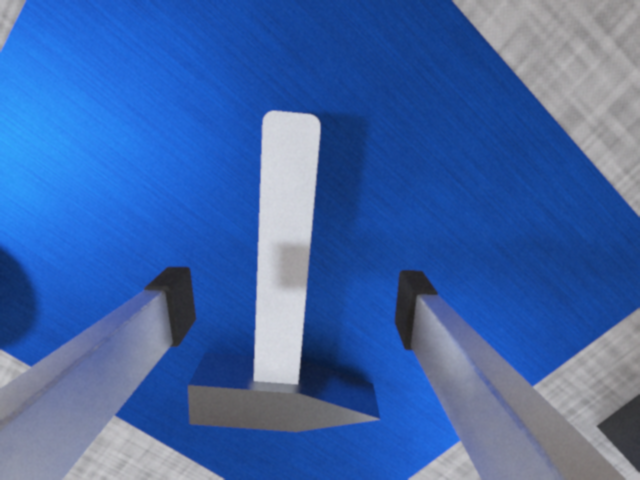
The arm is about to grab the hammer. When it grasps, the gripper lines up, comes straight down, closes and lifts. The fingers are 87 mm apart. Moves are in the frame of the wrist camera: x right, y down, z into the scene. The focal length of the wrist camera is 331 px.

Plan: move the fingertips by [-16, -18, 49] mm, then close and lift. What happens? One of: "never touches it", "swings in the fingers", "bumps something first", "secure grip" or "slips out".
swings in the fingers
